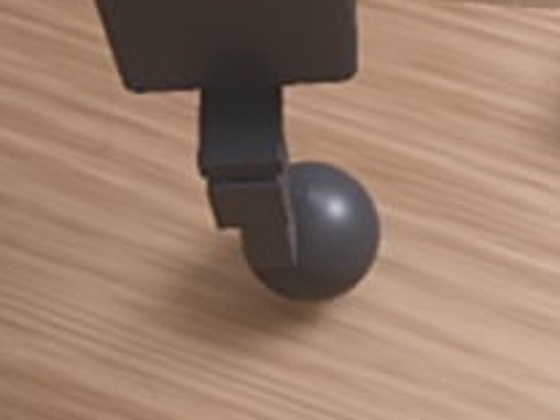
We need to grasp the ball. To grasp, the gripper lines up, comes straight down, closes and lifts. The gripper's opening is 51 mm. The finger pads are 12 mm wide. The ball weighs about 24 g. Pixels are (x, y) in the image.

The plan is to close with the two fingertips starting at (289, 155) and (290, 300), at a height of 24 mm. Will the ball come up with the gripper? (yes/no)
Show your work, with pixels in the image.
Way in: clear.
The fingers overlap it by 18 mm from their tips.
Width at the pads: 41 mm
Once gripped, the pads press on it about 10° from head-on.
Weight: about 24 g
Center of mass: (310, 232), 6 mm horizontally from the middle of where it's gripped
The pads can hold that.
Answer: yes
